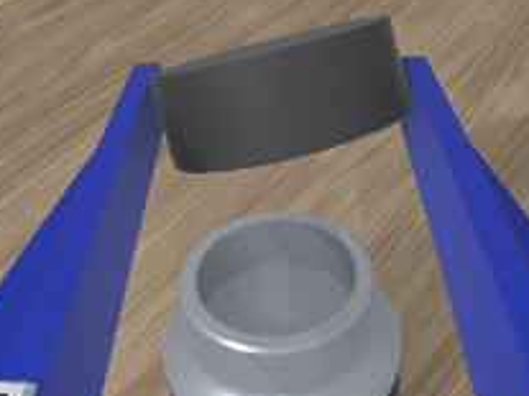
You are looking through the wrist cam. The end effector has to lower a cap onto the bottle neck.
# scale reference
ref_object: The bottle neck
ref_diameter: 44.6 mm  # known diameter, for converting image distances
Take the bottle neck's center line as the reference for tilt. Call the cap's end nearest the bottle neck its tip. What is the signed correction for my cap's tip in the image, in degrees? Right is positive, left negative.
-10°
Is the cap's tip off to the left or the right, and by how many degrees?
The right, 10°
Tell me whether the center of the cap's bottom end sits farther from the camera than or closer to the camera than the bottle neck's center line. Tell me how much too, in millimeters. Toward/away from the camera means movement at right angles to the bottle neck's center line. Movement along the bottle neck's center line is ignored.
farther, 2.3 mm
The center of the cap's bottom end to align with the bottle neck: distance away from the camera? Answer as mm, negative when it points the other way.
-2.3
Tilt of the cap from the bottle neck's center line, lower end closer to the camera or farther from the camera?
closer
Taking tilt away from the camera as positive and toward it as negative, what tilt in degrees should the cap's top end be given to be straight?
-27°
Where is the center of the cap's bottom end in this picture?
[292, 135]
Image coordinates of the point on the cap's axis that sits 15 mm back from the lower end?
[273, 62]
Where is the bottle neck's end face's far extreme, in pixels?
[272, 211]
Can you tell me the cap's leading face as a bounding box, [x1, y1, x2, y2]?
[174, 102, 411, 173]
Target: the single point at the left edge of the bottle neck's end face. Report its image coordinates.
[181, 280]
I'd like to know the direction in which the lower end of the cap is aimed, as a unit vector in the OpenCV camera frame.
[0.25, 0.97, 0.07]
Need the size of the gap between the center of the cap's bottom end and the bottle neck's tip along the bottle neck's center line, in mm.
37.2 mm
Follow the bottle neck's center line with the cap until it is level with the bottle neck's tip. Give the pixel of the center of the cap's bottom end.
[300, 265]
